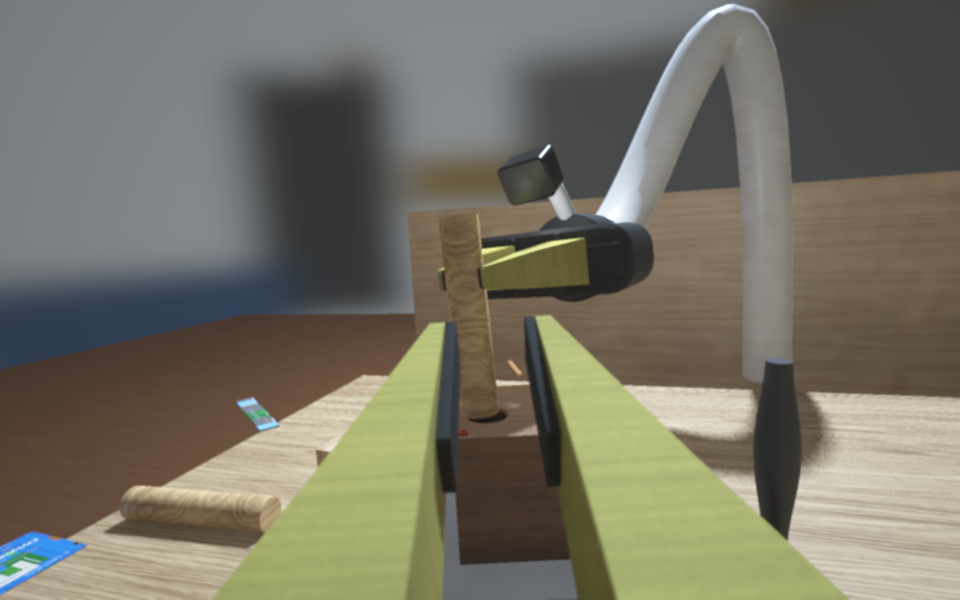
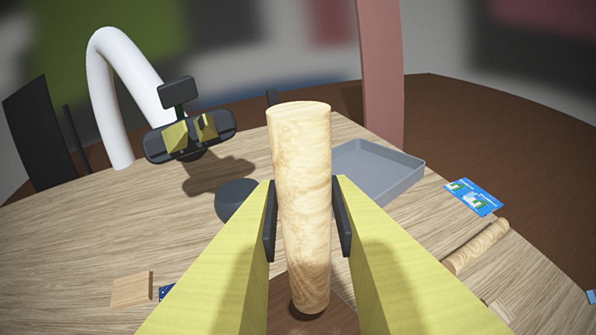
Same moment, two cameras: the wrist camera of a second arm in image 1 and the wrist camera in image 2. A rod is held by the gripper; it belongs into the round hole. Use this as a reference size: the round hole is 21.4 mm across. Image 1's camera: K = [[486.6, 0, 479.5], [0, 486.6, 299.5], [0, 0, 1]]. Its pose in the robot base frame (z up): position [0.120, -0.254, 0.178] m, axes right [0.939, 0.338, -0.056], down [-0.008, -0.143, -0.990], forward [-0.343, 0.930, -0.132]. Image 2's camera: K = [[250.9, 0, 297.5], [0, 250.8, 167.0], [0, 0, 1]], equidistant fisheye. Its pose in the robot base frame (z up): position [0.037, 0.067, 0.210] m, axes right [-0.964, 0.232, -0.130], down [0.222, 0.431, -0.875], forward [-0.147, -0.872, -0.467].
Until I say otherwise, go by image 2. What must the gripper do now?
Swing the rod's rear end 3 deg left, pivoting on its leading end. Shift the rod 3.3 mm left and 2.0 mm towards the camera. Then push it straight in.
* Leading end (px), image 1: [480, 411]
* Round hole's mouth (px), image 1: [487, 415]
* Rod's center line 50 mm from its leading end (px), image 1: [470, 322]
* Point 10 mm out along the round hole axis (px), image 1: [486, 397]
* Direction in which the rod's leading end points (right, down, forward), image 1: [0.11, 0.99, 0.10]
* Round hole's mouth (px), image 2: [306, 304]
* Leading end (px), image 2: [311, 298]
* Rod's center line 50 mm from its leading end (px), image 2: [307, 238]
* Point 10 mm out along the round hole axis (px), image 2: [304, 295]
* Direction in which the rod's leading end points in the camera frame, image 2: [0.07, 0.88, 0.47]
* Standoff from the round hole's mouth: 2.1 mm
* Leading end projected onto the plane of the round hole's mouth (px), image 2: [311, 300]
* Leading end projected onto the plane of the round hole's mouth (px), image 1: [480, 415]
